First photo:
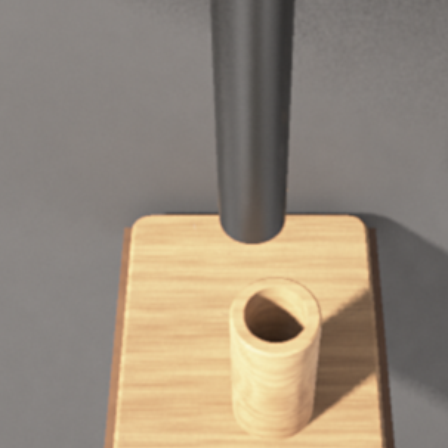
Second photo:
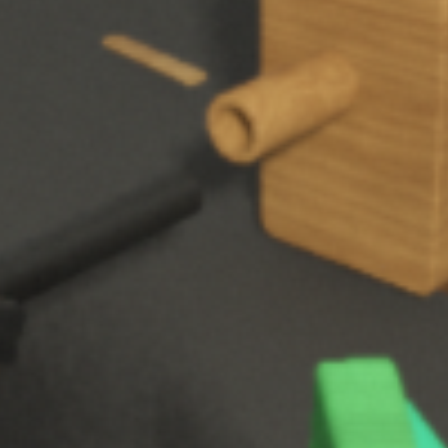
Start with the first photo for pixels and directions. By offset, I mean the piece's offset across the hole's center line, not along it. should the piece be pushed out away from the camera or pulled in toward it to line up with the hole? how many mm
pulled in toward the camera, 5.5 mm
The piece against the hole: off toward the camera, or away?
away
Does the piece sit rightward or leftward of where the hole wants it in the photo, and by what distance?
Leftward, 3.8 mm
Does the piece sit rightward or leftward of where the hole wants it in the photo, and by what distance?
Leftward, 3.8 mm
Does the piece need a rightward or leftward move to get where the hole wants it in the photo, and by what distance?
Rightward, 3.8 mm
